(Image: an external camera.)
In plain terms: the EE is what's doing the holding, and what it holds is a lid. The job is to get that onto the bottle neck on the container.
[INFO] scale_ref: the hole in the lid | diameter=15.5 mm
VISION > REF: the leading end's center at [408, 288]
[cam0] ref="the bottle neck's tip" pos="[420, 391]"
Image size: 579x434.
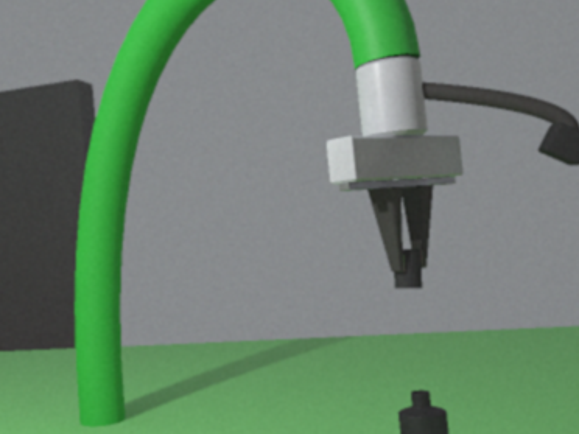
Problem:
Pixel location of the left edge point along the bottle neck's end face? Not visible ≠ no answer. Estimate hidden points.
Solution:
[410, 392]
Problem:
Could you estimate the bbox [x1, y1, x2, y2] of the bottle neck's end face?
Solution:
[410, 389, 429, 393]
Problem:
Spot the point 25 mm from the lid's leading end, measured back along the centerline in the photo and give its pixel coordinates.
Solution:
[407, 256]
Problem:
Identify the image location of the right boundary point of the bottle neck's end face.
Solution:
[429, 391]
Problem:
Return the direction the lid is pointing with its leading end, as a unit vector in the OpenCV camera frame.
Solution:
[0.01, 0.99, -0.11]
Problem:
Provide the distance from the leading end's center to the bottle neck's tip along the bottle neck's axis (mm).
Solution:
80.2 mm
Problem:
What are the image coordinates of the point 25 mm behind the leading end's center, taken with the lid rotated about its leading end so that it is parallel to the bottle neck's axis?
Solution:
[405, 256]
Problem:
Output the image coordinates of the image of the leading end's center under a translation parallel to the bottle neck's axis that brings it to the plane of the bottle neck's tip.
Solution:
[419, 392]
